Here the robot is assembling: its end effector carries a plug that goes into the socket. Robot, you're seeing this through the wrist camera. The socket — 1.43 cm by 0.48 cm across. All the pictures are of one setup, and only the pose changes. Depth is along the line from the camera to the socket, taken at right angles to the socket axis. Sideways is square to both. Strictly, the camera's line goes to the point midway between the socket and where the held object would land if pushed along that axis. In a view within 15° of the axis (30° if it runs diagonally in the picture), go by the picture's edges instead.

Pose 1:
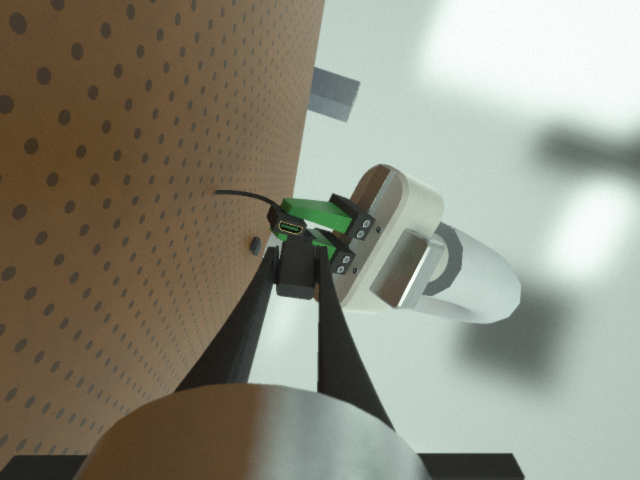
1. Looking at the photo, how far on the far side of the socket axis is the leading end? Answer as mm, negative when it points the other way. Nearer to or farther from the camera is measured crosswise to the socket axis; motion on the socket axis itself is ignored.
-1.8
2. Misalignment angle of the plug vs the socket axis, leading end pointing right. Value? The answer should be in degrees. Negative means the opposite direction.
18
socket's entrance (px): (290, 228)
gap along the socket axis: 19.5 mm

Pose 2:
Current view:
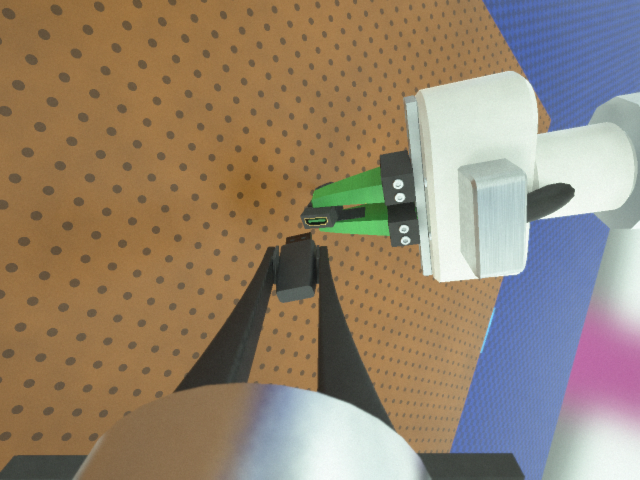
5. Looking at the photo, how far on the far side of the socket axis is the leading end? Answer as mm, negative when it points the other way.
-2.6
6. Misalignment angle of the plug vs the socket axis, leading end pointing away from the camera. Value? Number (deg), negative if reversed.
10
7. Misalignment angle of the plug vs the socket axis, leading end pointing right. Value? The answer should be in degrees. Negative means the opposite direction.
-17
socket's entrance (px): (316, 221)
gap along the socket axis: 22.2 mm

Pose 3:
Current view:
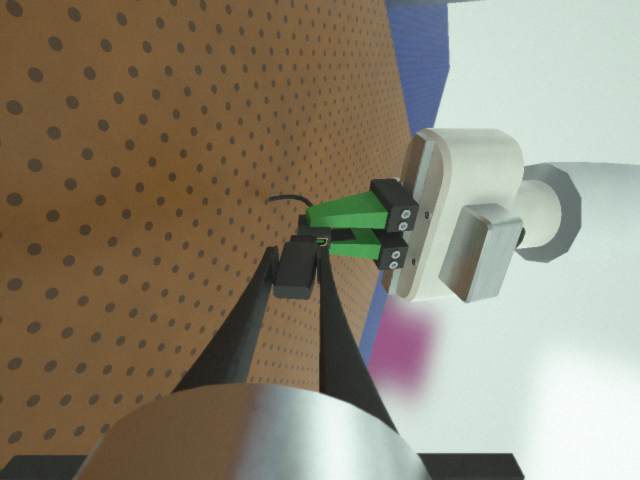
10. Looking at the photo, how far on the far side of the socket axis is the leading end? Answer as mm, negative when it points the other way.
-4.8
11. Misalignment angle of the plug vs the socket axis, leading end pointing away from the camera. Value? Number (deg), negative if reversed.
0
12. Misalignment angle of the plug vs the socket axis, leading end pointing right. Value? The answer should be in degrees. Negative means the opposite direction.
6
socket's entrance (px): (313, 242)
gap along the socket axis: 3.4 mm

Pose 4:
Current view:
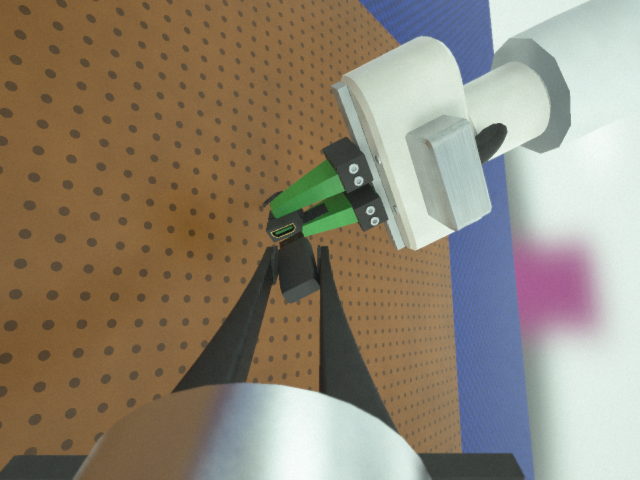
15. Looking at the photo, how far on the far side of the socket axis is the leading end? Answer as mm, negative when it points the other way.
-3.6
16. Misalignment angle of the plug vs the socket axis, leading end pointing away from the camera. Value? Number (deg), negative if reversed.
5
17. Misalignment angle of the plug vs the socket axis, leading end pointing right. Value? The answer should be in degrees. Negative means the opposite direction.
-9
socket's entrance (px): (283, 231)
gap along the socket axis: 11.4 mm

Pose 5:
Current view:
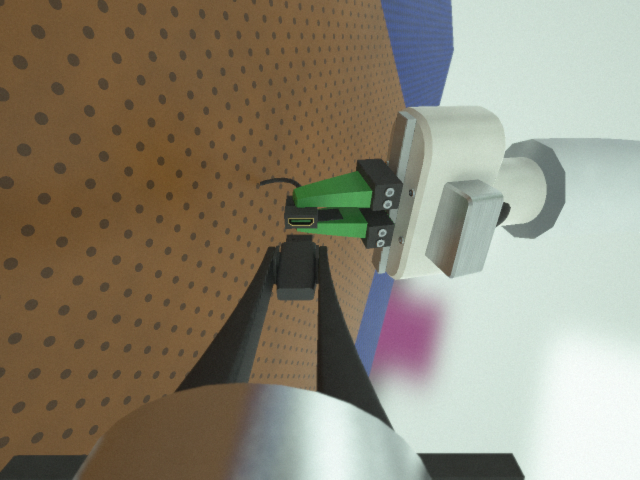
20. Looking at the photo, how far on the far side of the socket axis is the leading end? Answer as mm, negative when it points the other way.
0.0
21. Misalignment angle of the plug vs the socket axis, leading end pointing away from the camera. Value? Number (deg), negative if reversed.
0
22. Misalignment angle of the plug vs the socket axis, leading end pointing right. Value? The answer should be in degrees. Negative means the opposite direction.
0
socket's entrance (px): (300, 221)
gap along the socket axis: 15.0 mm

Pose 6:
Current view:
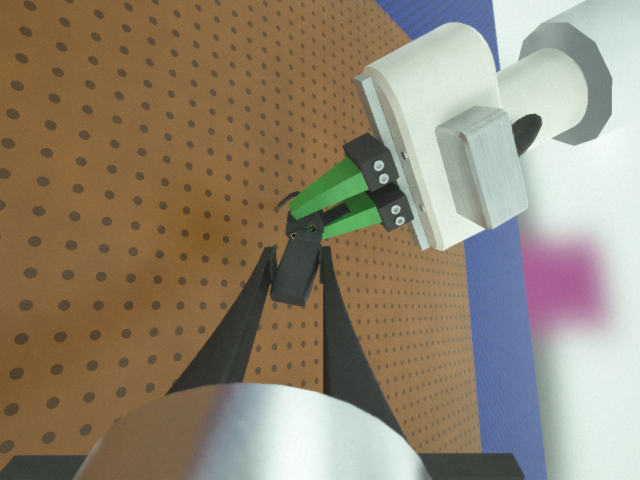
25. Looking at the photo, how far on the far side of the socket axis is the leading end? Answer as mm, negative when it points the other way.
-1.4
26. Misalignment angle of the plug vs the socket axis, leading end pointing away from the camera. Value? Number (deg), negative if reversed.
-11
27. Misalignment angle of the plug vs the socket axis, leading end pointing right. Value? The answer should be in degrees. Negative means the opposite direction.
13
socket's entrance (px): (304, 233)
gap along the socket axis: 2.2 mm

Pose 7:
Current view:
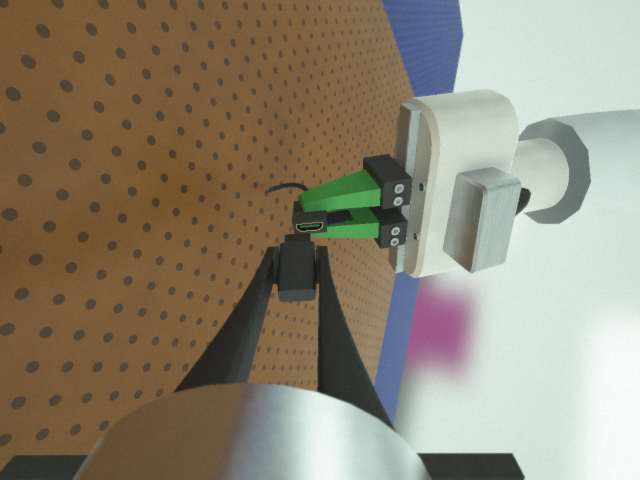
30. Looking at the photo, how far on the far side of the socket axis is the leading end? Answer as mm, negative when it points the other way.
0.8
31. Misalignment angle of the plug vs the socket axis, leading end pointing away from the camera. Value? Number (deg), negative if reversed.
-2
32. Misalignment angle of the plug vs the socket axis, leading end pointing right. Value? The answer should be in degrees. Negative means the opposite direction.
-2
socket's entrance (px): (309, 226)
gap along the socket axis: 8.7 mm

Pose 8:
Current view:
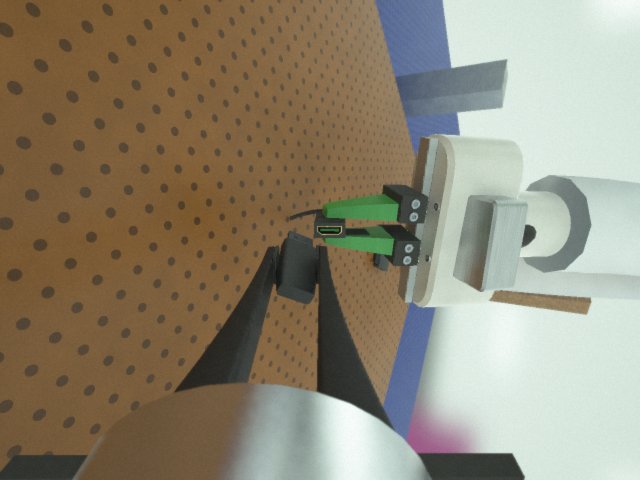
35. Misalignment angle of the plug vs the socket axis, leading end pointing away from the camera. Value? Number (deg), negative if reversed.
-16
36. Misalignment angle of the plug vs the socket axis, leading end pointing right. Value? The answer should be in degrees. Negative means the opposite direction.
-7
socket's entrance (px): (329, 230)
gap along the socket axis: 21.1 mm
